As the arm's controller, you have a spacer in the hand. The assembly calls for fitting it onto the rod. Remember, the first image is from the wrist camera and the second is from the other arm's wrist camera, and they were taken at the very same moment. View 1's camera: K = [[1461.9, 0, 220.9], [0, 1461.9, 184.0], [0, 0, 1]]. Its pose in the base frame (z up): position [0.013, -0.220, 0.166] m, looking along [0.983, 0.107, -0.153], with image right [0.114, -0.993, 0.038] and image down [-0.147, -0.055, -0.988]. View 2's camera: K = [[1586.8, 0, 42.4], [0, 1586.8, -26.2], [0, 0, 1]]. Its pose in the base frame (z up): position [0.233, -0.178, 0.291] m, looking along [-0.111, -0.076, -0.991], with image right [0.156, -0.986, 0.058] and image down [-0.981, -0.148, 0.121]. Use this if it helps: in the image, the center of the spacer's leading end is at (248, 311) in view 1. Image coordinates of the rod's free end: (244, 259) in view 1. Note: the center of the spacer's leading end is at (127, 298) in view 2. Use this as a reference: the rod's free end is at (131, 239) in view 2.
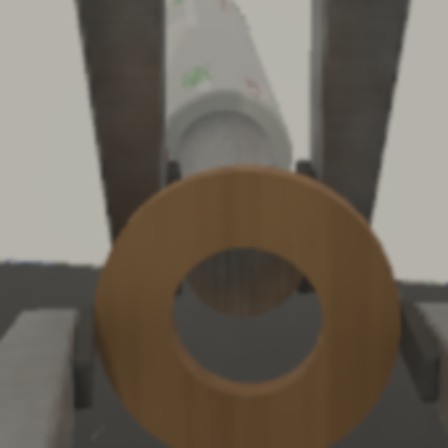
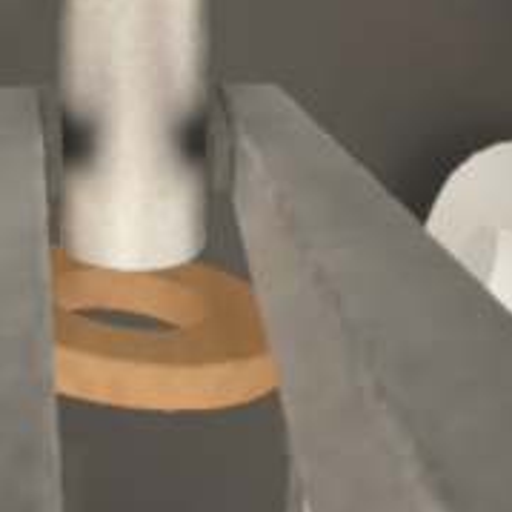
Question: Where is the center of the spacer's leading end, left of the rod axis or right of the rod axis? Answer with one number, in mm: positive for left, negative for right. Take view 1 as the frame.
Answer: 0.8

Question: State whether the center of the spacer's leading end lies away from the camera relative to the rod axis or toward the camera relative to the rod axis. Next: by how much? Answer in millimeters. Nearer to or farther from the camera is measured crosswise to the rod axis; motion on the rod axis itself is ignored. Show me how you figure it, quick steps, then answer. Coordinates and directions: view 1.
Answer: View 1: leading end at (248, 311), rod at (244, 259)
View 2: leading end at (127, 298), rod at (131, 239)
Let g be the gap along the axis, d the offset away from view 1's camera, and s the offset to the right in view 1
s ≈ -0.8 mm
In view 1 it looks 6.1 mm out along the axis: 0.34 g + 0.94 d + 0.01 s = 6.1
In view 2 it looks 6.3 mm out along the axis: 0.91 g - 0.4 d + 0.05 s = 6.3
Solving: g = 8.5 mm, d = 3.4 mm
=> Away, 3.4 mm

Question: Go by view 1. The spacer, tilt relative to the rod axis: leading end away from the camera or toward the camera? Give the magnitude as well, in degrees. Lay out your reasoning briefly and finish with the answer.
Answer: Leading end at (248, 311)
10 mm back along its center line: (242, 336)
If it were straight, that would be at (254, 344)
The difference has a component of 9.9 px toward the camera
At about 8.32 px/mm, that's 9.9 / 8.32 = 1.2 mm
Its back end leans asin(1.2 / 10) = 7° that way, so its leading end points away from the camera
=> Away, 7°
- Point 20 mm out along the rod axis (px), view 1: (257, 319)
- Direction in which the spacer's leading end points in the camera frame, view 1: [0.08, -0.19, 0.98]
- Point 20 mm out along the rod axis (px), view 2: (130, 410)
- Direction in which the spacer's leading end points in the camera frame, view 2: [0.12, -0.98, -0.15]
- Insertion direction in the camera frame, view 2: [-0.01, -0.97, -0.25]
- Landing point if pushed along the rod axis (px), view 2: (128, 226)
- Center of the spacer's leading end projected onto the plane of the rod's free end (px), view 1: (243, 286)
